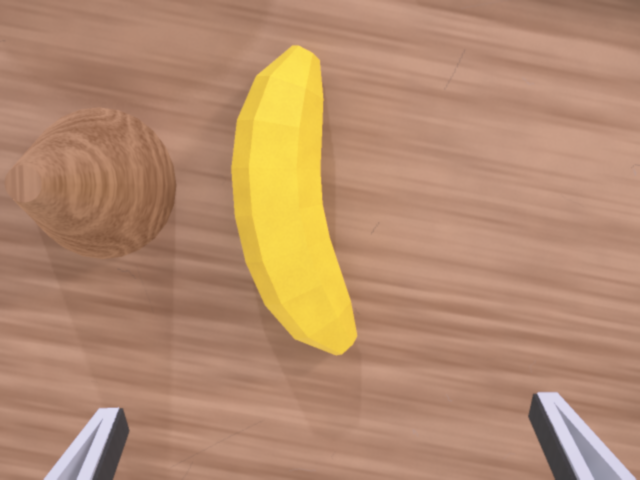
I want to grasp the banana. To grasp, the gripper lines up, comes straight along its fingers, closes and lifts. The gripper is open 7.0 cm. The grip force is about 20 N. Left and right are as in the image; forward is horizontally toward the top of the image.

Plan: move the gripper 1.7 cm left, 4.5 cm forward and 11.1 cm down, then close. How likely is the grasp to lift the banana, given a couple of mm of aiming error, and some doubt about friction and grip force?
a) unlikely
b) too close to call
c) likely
b
